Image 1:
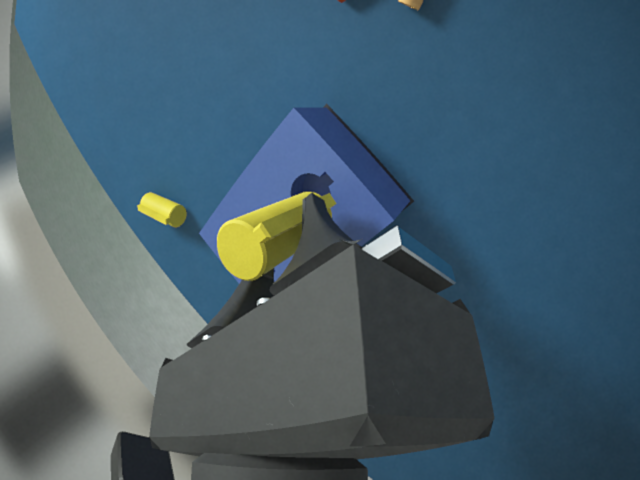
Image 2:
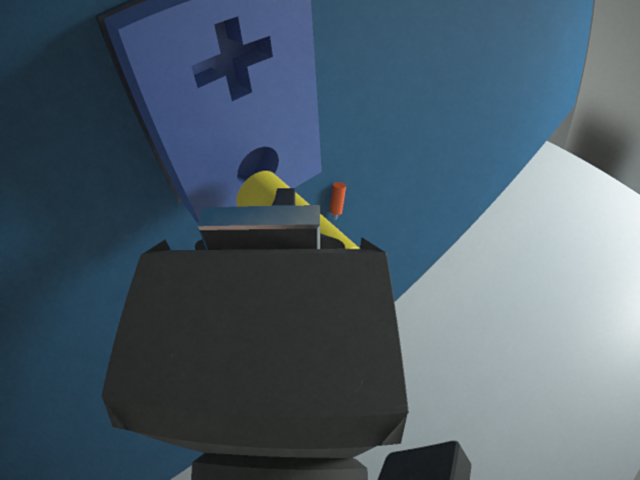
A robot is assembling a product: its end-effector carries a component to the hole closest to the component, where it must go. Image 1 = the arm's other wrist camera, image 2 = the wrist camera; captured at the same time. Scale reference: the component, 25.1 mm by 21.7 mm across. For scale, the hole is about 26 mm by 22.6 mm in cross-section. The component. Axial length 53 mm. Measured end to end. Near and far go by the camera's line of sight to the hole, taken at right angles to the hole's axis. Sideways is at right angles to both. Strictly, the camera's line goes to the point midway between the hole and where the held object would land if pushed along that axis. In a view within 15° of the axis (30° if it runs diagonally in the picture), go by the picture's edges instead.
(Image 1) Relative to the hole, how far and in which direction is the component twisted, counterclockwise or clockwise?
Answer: It's twisted 6° clockwise.
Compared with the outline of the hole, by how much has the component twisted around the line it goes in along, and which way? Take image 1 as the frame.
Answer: Clockwise, 6°.
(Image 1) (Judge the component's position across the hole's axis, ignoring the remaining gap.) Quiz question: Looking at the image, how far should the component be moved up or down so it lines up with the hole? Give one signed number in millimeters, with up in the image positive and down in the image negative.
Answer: +8 mm
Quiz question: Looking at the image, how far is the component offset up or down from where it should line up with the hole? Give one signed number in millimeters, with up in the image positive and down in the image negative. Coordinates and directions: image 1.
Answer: -8 mm
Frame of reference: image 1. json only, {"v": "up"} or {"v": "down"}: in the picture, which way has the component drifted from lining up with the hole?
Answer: {"v": "down"}
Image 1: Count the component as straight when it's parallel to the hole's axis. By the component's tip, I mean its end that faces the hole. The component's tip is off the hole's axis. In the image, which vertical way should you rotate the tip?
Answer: Up
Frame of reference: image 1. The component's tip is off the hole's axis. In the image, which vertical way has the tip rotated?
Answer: Down
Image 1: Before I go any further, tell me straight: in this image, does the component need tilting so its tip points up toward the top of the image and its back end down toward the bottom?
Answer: Yes
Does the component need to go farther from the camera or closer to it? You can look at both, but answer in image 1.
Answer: Farther from the camera, by 3 mm.
